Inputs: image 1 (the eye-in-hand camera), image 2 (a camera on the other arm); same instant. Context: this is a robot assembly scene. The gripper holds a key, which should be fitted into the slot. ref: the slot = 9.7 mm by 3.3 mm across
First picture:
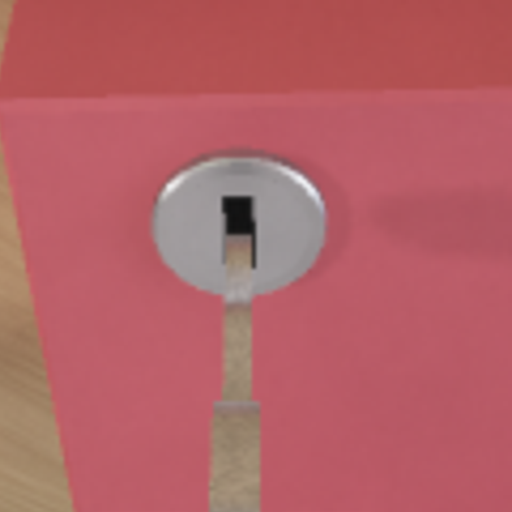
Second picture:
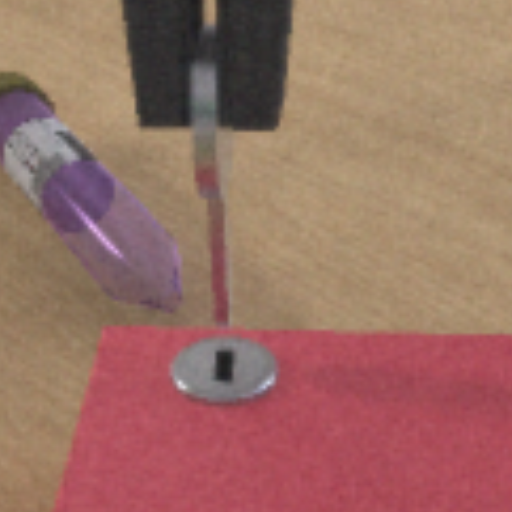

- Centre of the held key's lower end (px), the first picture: (239, 244)
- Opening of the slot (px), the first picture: (239, 233)
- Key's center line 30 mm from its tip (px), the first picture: (236, 472)
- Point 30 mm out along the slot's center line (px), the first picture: (240, 444)
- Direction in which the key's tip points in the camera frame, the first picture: [0.01, -0.76, 0.65]
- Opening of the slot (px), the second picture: (224, 365)
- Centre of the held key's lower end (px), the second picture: (225, 323)
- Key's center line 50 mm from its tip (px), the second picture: (211, 58)
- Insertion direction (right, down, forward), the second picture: [0.06, 0.85, 0.52]
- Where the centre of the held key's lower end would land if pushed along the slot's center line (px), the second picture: (226, 353)
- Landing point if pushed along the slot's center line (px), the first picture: (239, 204)

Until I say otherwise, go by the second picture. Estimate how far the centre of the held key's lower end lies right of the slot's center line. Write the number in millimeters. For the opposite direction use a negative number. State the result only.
0.5

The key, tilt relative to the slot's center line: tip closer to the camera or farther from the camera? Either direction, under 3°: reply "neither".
neither

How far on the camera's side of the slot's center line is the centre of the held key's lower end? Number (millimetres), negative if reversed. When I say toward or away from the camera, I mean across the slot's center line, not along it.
-3.7

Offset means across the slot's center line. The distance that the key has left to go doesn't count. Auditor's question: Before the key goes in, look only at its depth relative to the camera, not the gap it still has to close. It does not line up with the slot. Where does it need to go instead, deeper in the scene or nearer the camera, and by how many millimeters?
Nearer the camera, 3.7 mm
